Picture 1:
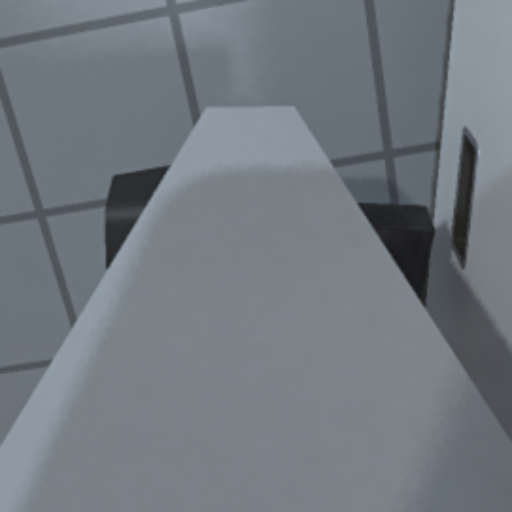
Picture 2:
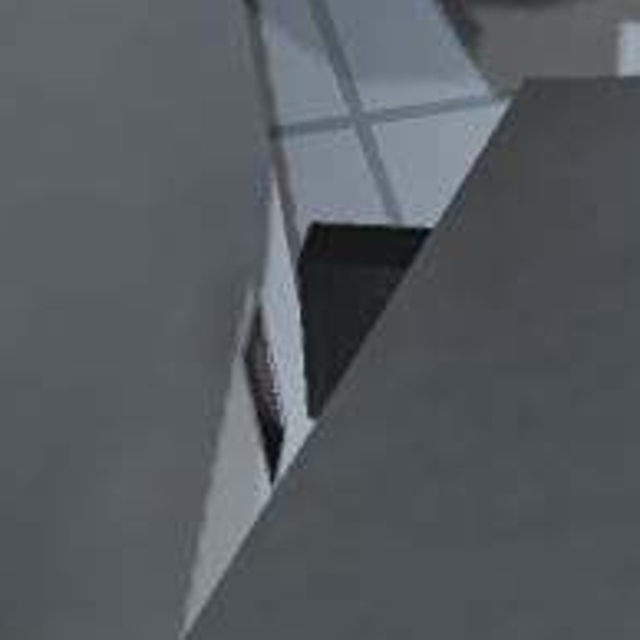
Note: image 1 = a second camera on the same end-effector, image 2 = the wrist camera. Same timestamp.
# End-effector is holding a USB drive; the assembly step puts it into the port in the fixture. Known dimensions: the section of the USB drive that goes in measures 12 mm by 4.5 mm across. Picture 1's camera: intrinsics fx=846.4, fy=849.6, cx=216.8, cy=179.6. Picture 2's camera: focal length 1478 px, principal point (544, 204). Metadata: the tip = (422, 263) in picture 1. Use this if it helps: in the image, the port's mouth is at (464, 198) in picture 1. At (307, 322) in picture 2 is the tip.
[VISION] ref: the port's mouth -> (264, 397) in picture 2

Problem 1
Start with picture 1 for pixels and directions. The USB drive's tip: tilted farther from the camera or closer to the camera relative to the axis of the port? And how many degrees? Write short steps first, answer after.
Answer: Tip at (422, 263)
30 mm back along its center line: (138, 251)
If it were straight, that would be at (139, 263)
The difference has a component of 1.2 px closer to the camera
At about 1.21 px/mm, that's 1.2 / 1.21 = 1.0 mm
Its tail end leans asin(1.0 / 30) = 2° that way, so its tip points farther from the camera
=> Farther, 2 degrees
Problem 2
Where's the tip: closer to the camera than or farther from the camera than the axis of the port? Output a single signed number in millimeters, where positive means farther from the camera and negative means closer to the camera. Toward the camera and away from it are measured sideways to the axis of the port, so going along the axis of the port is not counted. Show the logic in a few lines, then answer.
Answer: Picture 1: tip at (422, 263), port at (464, 198)
Picture 2: tip at (307, 322), port at (264, 397)
Let g be the gap along the axis, d the offset away from picture 1's camera, and s the offset downward in picture 1
s ≈ 6.8 mm
In picture 1 it looks 4.3 mm out along the axis: 0.97 g + 0.25 d - 0.01 s = 4.3
In picture 2 it looks -4.5 mm across the axis (down is positive): -0.97 d - 0.26 s = -4.5
Solving: g = 3.8 mm, d = 2.8 mm
=> 2.8
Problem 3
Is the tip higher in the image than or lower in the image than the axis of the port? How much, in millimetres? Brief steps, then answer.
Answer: Tip at (422, 263), port at (464, 198)
Gap along the axis ≈ 3.8 mm
Pushed straight in, it lands at (458, 263)
Its miss has a component of 65.6 px down in the image
Scale that way ≈ 9.67 px/mm
Offset = 65.6 / 9.67 = 6.8 mm
=> Lower, 6.8 mm
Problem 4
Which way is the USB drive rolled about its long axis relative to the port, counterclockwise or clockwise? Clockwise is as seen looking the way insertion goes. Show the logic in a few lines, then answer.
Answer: Across its tip, its midline runs from (413, 307) to (432, 216)
Matched to the port, that would run from (414, 312) to (430, 212)
So it's rolled about 9° clockwise
=> Clockwise
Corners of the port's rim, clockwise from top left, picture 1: (464, 132), (476, 149), (463, 263), (452, 241)
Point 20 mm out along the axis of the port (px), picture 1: (268, 198)
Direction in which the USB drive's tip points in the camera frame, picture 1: [1.00, 0.04, 0.00]
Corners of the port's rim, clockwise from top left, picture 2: (257, 300), (284, 431), (272, 489), (242, 358)
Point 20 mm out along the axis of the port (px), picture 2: (576, 398)
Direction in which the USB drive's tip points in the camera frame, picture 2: [-1.00, -0.05, 0.01]
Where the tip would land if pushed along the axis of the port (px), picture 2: (245, 322)
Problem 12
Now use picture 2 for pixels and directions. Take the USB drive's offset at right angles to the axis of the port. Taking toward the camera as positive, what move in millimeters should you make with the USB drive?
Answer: -5.7 mm
